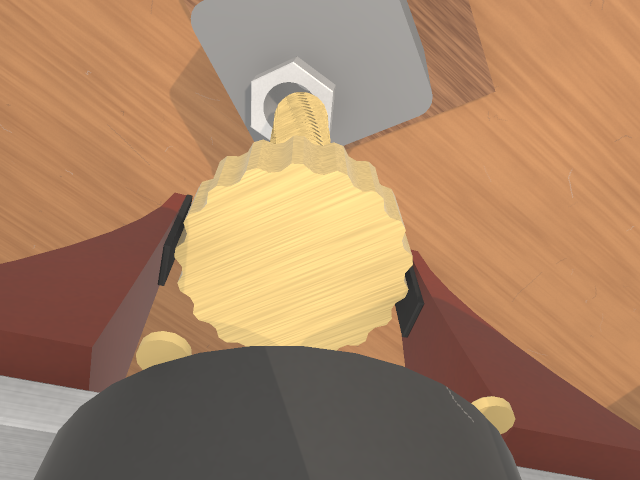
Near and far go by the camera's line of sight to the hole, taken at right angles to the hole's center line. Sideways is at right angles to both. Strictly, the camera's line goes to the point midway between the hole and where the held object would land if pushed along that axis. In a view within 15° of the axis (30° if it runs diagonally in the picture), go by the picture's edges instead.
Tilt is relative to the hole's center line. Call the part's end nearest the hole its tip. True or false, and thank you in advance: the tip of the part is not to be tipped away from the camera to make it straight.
True

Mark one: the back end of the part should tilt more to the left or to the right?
left

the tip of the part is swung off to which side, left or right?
left

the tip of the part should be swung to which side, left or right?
right

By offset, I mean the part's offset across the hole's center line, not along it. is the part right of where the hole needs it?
yes

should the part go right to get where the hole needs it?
no

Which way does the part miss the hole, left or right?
right
